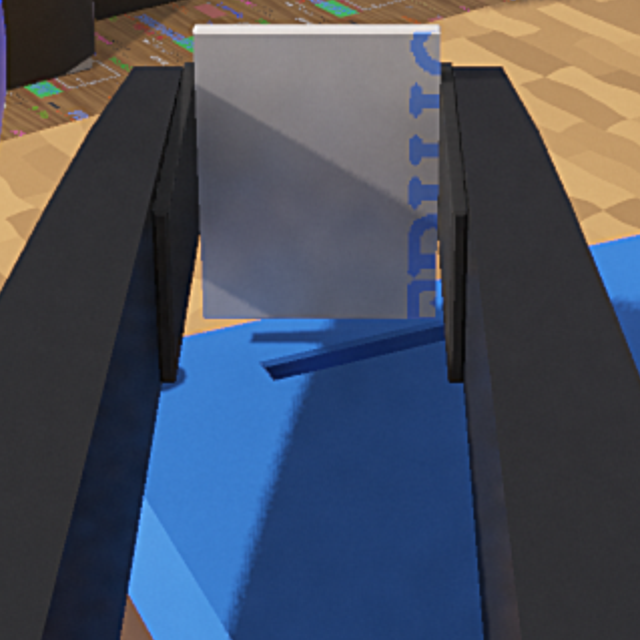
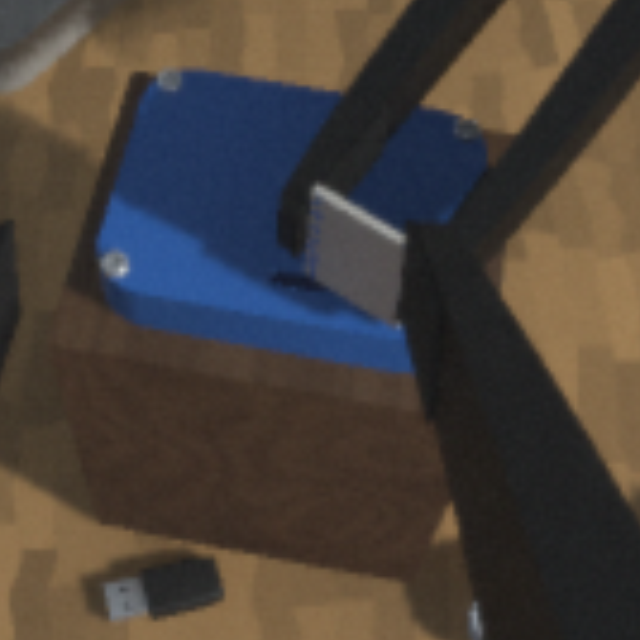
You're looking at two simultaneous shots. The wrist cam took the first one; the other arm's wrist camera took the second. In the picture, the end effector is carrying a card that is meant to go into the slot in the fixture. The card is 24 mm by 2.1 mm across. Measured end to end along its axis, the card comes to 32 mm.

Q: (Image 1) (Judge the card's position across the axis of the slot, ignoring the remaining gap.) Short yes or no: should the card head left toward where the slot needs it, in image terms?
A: No
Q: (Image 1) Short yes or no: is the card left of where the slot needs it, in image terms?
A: Yes
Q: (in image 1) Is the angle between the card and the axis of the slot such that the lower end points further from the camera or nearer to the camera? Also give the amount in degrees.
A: 0.0°
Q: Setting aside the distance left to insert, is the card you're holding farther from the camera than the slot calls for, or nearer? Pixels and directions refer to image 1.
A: Farther
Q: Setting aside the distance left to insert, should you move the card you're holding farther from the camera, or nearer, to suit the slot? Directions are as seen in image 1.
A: Nearer
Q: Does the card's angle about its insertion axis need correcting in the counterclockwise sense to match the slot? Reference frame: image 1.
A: Yes.
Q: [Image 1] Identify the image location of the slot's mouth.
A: [381, 344]
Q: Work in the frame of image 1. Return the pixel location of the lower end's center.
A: [319, 314]
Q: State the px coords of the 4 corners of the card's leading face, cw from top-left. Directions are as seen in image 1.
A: [204, 309], [434, 310], [435, 320], [203, 319]
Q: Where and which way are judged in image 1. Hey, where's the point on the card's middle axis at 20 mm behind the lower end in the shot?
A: [318, 139]
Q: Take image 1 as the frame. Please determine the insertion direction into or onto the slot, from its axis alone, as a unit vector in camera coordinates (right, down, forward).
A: [0.00, 0.92, 0.40]
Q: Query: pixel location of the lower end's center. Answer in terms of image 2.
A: [352, 297]
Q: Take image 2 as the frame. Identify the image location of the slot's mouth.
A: [328, 286]
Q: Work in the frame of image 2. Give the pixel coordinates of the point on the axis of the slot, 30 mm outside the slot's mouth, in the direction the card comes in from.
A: [338, 211]
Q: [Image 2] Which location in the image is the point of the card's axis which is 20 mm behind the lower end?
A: [360, 249]
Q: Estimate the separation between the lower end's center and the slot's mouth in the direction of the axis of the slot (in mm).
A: 3
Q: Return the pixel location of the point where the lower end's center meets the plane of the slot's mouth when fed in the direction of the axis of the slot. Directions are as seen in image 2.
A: [351, 304]
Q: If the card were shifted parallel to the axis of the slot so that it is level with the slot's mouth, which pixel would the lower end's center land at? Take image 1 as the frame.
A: [319, 340]
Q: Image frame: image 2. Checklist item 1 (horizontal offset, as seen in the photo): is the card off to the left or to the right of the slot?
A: Right
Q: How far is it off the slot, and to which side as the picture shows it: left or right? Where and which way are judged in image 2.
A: 5 mm to the right
